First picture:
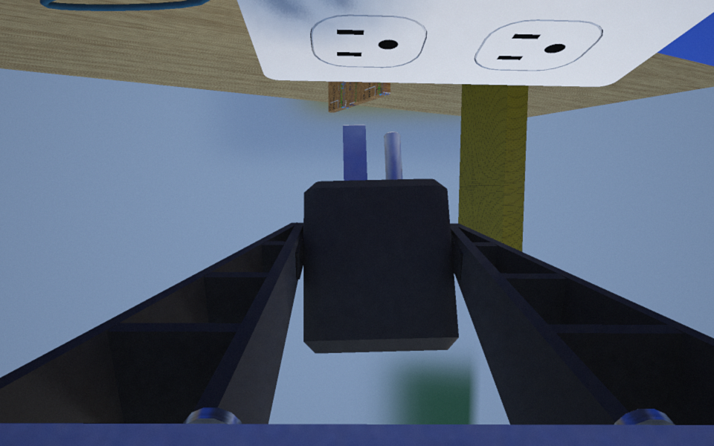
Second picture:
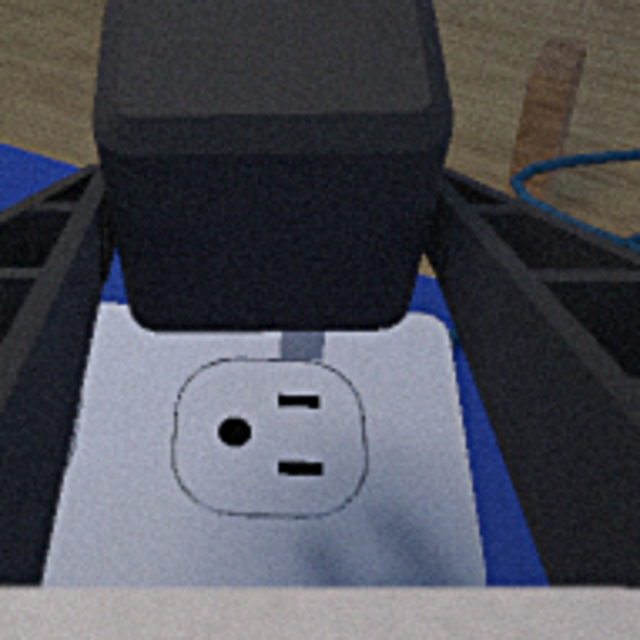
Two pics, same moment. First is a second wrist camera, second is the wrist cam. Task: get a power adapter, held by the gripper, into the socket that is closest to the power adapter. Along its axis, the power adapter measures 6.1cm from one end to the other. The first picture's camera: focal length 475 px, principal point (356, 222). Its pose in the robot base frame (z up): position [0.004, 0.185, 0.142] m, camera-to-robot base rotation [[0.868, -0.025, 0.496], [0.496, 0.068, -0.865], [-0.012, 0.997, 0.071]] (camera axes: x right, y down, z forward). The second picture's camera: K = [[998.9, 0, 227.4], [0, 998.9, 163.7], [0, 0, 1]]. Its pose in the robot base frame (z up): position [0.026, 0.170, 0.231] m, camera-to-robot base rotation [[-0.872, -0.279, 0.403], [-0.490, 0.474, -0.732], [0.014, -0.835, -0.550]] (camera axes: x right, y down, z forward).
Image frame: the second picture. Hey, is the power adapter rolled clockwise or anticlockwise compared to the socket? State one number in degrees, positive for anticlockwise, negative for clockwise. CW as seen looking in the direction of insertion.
+2
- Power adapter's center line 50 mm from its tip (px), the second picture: (269, 106)
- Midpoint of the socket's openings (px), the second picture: (269, 432)
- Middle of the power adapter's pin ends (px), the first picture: (371, 134)
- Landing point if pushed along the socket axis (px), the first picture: (371, 51)
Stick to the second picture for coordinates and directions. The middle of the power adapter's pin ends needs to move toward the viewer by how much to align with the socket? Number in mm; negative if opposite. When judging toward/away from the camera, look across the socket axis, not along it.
+4
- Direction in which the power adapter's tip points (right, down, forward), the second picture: [0.02, 0.61, 0.79]
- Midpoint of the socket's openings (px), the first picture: (367, 44)
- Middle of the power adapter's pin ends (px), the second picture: (266, 319)
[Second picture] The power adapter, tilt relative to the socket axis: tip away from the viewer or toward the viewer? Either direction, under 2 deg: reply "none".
Away
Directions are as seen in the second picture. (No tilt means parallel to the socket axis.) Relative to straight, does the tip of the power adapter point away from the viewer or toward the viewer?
away
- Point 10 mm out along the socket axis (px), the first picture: (367, 77)
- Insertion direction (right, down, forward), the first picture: [0.00, -0.99, 0.12]
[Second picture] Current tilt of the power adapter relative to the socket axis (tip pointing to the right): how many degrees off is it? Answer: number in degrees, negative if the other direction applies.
+1
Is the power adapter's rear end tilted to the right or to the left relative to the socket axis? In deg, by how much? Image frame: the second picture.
Left, 1 deg
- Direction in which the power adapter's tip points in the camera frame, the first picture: [-0.03, -0.97, 0.25]
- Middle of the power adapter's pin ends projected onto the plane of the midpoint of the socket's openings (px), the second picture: (260, 409)
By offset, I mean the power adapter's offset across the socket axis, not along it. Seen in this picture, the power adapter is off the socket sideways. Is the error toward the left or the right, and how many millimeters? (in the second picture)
Toward the left, 2 mm
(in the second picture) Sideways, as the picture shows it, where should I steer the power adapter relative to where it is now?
Further right
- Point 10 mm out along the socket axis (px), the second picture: (271, 400)
